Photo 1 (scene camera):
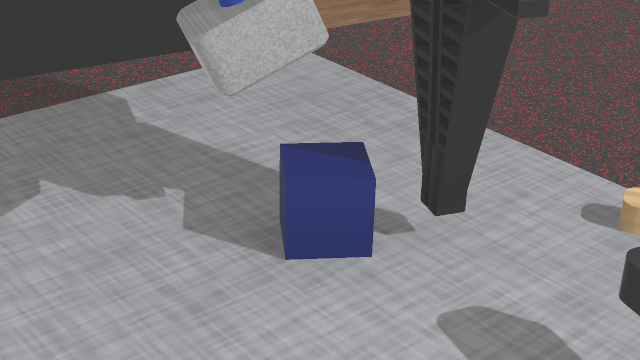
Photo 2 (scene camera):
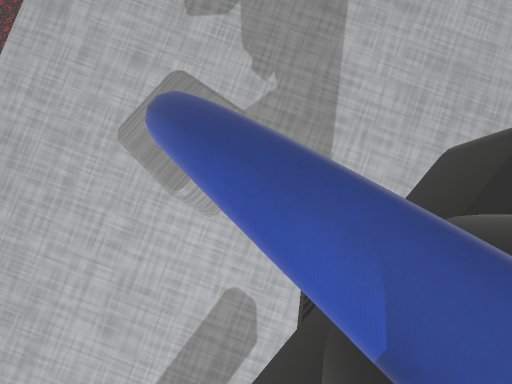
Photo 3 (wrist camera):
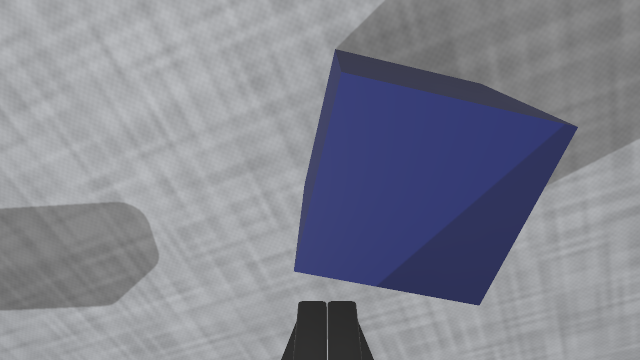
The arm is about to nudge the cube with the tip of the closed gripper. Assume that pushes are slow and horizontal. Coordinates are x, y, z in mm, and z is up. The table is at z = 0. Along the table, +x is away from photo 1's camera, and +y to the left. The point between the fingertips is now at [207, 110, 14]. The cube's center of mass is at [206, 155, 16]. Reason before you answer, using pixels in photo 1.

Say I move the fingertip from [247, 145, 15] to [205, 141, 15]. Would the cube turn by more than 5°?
Center of mass: [325, 199]
Path: [348, 156] to [362, 204]
Looking along the push, its line passes 14 mm left of the center of mass.
Pushing on the left turns it clockwise.
Answer: Yes.
